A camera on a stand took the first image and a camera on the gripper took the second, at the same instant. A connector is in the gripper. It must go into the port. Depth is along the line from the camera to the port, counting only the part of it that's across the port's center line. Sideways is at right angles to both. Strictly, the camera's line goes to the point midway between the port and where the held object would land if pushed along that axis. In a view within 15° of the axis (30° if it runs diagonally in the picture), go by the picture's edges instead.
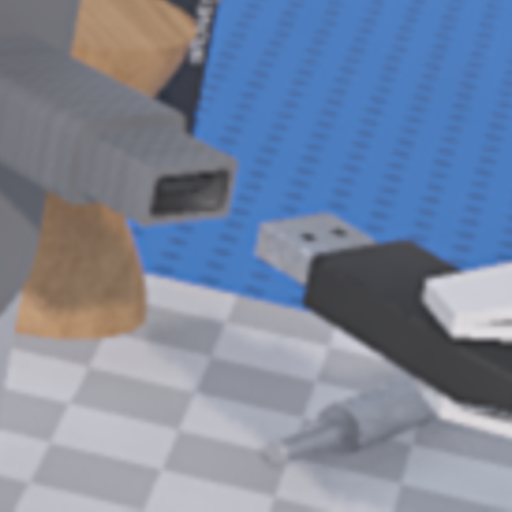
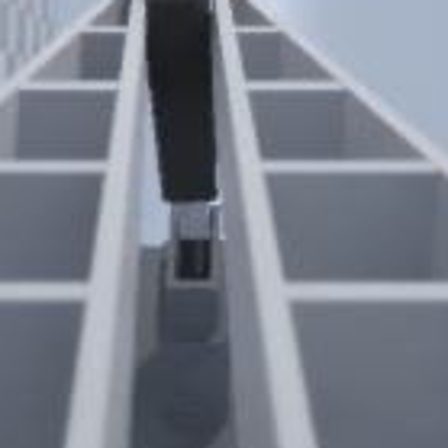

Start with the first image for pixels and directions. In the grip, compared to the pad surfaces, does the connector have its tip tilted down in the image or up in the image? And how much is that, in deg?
up, 4°
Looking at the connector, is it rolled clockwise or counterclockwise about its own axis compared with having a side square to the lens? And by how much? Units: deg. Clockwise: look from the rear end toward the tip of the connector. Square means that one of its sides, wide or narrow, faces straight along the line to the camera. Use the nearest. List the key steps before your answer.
Across its tip, its midline runs from [288, 248] to [294, 217]
Square to the camera, that would run from [282, 247] to [300, 218]
So it's rolled about 30° counterclockwise
Final answer: counterclockwise, 30°
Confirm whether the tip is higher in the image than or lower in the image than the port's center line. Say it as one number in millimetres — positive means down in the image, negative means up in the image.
-1.7
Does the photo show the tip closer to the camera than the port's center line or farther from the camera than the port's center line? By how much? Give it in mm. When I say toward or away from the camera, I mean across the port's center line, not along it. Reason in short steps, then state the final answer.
The first image: tip at [291, 232], port at [189, 192]
The second image: tip at [194, 205], port at [194, 244]
Let g be the gap along the axis, d the offset away from the first image's camera, and s the offset downward in the first image
s ≈ -1.7 mm
In the first image it looks 13.8 mm out along the axis: 0.74 g + 0.67 d = 13.8
In the second image it looks 5.6 mm out along the axis: 0.55 g - 0.74 d + 0.39 s = 5.6
Solving: g = 15.7 mm, d = 3.2 mm
Final answer: farther, 3.2 mm
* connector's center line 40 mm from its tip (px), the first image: [508, 366]
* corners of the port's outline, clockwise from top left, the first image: [158, 179], [227, 172], [221, 205], [152, 213]
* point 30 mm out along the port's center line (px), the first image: [346, 278]
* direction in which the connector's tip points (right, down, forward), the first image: [-0.53, -0.30, 0.79]
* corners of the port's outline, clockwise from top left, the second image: [180, 212], [210, 212], [208, 278], [177, 278]
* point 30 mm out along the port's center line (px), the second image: [192, 123]
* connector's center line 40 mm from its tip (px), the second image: [177, 8]
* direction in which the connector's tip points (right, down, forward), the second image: [0.06, 0.72, 0.69]
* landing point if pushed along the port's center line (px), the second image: [194, 264]
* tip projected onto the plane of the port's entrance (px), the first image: [210, 189]
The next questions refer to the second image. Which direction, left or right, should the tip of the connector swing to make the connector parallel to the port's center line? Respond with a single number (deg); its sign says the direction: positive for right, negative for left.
-2
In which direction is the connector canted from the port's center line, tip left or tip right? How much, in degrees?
right, 2°
